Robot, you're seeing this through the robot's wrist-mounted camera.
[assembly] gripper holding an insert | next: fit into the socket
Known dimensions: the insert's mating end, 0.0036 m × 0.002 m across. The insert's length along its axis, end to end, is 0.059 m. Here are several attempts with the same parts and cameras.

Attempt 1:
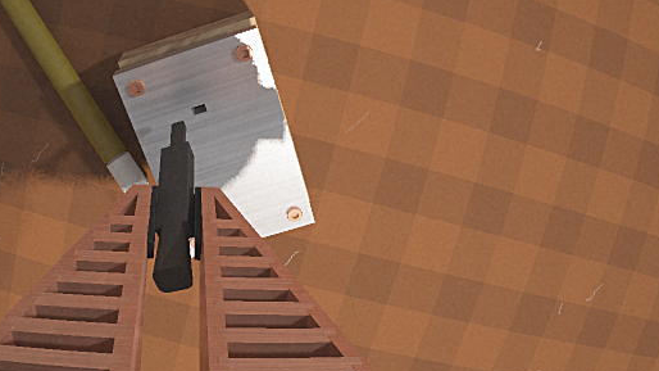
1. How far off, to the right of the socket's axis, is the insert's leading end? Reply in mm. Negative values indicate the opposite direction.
-5

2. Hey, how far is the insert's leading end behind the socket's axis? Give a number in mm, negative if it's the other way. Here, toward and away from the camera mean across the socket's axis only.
+1

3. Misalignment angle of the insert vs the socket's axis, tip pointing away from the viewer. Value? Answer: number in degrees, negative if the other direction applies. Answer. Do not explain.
-9
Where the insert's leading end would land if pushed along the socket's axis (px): (180, 111)
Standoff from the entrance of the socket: 10 mm

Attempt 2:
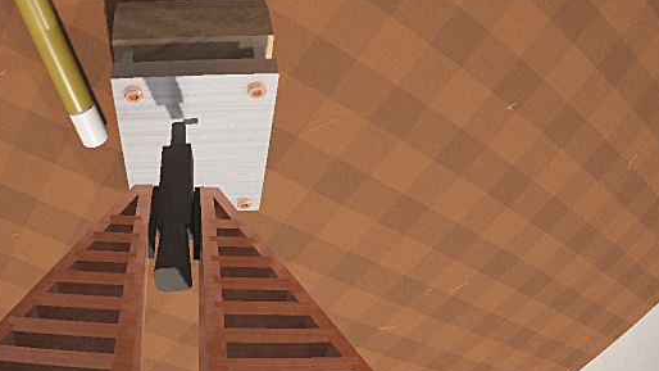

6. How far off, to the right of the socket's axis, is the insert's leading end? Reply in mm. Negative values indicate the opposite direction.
-3

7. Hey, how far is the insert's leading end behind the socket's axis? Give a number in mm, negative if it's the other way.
-1

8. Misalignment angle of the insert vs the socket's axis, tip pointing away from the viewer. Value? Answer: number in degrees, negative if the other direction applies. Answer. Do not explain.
+19
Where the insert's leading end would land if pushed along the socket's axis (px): (178, 118)
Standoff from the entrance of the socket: 2 mm
